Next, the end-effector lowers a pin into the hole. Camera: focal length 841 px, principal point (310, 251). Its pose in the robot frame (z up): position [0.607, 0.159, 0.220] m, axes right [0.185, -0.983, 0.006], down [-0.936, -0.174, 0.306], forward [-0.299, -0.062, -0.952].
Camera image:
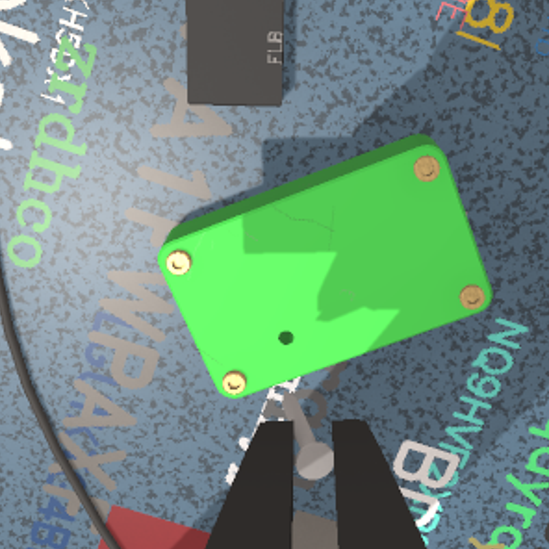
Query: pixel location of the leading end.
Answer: (284, 391)

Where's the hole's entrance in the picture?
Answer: (286, 337)

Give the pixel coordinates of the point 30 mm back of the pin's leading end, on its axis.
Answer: (315, 461)

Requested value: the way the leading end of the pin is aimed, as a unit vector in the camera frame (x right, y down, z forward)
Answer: [-0.23, -0.31, 0.92]

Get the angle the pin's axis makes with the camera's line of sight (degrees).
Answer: 30°

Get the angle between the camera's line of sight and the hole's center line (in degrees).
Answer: 24°

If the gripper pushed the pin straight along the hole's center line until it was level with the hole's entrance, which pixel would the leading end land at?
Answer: (287, 343)

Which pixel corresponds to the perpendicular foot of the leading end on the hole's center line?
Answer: (283, 385)

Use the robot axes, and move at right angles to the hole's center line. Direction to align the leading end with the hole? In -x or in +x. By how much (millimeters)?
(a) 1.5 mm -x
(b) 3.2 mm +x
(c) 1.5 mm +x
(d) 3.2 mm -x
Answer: c

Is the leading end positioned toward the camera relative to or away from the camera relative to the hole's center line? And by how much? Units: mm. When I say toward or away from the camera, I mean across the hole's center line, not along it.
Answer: away, 1.6 mm

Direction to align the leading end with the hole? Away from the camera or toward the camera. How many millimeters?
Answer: toward, 1.6 mm

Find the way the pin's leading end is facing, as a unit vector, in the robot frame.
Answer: [-0.03, 0.22, -0.97]

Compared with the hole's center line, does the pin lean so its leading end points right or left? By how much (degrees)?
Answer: left, 13°

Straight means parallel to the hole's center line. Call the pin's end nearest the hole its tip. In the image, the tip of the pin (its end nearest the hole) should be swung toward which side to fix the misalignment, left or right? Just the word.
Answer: right

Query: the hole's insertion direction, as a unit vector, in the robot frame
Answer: [0.00, 0.00, -1.00]

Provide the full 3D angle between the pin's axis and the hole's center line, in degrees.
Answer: 13°
